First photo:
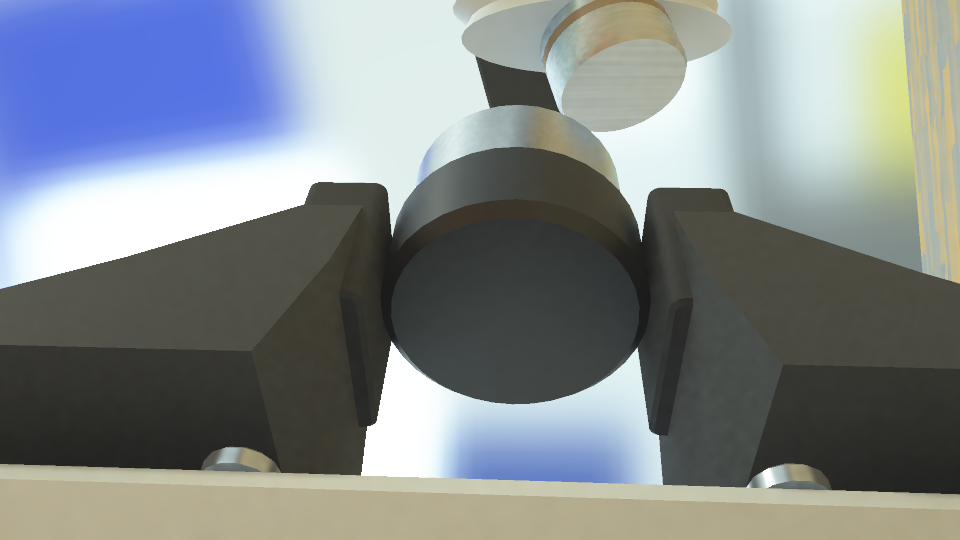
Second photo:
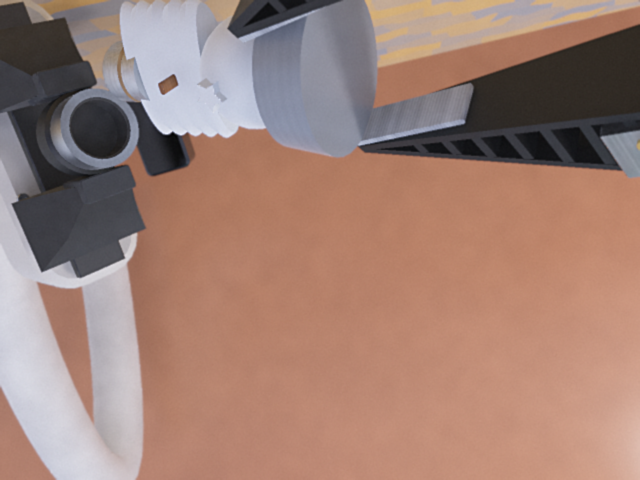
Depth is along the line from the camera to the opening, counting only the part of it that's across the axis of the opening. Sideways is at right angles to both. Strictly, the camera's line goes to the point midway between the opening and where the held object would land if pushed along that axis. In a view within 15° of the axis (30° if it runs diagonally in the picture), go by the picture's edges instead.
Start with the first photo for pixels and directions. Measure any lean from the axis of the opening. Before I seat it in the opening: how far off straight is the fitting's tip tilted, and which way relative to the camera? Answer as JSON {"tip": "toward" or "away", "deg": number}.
{"tip": "away", "deg": 22}

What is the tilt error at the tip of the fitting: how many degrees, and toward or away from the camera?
22° away from the camera

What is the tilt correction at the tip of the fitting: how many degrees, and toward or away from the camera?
22° toward the camera

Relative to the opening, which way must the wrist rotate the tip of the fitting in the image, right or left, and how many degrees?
Left, 12 degrees

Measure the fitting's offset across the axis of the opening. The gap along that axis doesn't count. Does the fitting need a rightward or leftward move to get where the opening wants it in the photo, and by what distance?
Leftward, 15.3 mm

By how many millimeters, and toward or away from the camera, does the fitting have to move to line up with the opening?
5.8 mm away from the camera.
